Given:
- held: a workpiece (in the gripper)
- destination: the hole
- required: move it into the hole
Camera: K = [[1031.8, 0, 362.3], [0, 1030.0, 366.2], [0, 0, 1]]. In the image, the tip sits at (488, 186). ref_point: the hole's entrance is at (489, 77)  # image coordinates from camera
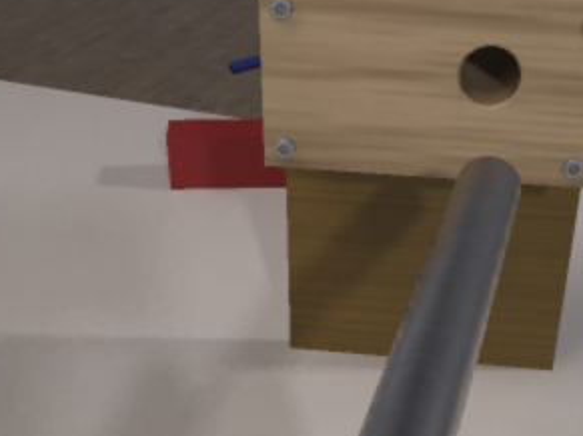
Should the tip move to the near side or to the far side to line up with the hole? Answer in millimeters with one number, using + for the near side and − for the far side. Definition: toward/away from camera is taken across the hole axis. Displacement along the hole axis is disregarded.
+10
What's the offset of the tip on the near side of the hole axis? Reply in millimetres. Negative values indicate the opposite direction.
-10
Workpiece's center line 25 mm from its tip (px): (471, 240)
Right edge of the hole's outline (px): (520, 77)
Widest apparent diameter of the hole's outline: 62 px
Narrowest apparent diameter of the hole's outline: 59 px
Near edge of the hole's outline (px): (491, 46)
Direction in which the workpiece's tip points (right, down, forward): [0.23, -0.56, 0.80]
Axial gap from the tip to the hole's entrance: 40 mm
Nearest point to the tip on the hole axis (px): (486, 143)
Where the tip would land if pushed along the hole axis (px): (491, 116)
